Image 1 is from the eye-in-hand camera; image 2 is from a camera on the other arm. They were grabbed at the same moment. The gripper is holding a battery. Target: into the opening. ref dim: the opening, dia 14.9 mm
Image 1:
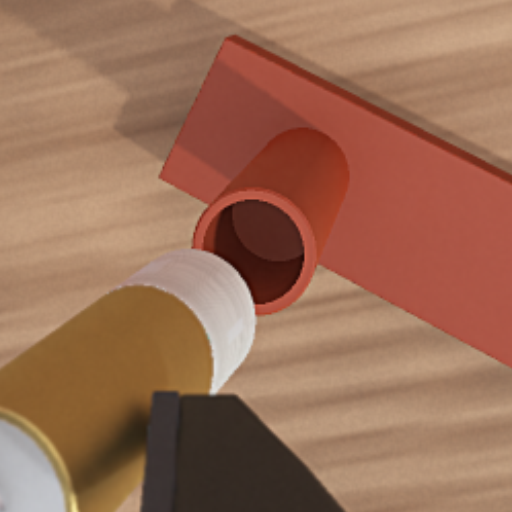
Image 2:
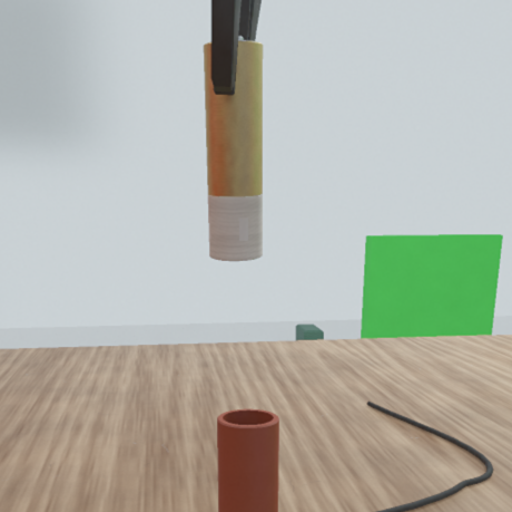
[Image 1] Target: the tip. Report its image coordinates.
[192, 314]
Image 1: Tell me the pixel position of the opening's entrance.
[253, 251]
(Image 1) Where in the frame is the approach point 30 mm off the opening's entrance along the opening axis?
[216, 308]
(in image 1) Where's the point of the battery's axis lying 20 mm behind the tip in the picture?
[128, 373]
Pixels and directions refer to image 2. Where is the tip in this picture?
[235, 257]
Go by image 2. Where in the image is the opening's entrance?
[248, 417]
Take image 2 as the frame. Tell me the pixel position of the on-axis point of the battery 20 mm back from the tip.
[234, 177]
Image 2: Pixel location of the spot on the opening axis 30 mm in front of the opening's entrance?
[247, 313]
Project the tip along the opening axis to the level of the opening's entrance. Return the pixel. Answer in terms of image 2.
[236, 417]
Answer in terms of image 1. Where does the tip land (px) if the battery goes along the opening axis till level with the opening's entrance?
[253, 228]
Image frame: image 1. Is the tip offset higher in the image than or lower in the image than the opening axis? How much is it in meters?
0.0033 m higher
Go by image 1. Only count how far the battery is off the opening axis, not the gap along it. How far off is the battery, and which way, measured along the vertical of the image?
3.3 mm toward the top
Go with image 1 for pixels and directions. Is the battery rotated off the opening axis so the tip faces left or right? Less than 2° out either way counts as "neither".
right
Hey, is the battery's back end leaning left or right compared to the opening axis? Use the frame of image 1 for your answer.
left
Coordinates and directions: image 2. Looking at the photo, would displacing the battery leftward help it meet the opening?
No
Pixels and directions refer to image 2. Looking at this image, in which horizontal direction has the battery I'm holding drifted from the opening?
To the left.
